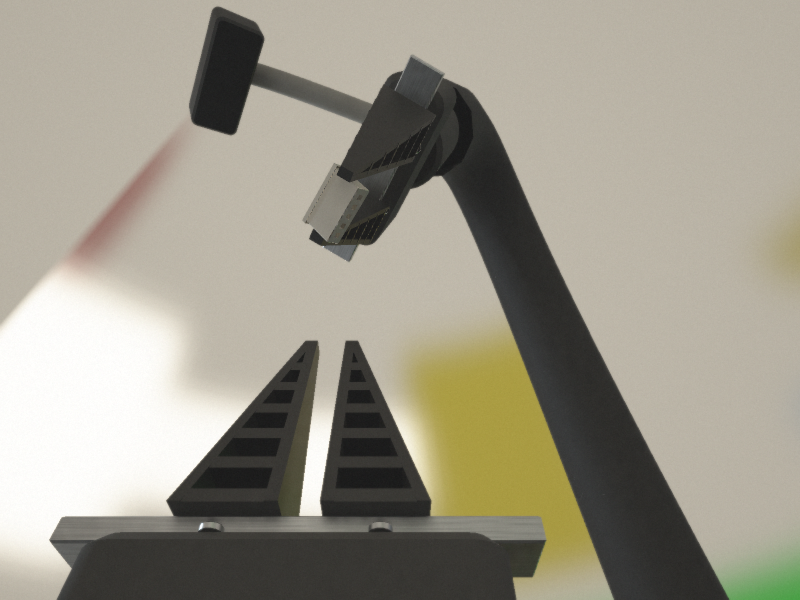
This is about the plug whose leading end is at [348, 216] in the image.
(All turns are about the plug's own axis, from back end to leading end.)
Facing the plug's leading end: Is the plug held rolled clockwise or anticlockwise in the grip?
Clockwise
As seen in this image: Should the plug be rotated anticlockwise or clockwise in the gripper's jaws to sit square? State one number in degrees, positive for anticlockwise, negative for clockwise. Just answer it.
10.1
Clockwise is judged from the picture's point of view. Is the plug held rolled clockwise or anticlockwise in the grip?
Clockwise
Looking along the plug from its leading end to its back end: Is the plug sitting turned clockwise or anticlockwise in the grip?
Clockwise
